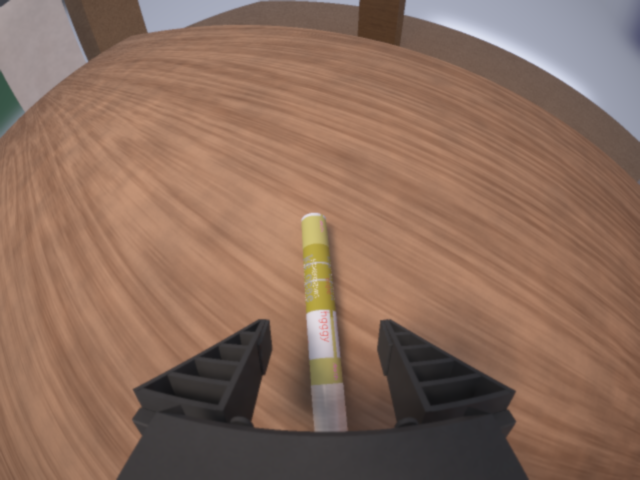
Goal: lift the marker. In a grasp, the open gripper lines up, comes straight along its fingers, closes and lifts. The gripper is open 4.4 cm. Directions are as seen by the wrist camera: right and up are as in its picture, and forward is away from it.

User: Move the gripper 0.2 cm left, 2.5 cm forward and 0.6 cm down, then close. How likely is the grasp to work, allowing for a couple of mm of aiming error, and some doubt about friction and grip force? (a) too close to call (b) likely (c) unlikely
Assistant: a

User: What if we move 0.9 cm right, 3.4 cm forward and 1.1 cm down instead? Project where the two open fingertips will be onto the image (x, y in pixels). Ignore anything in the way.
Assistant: (299, 332) and (380, 331)

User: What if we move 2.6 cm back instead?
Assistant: (257, 361) and (394, 361)
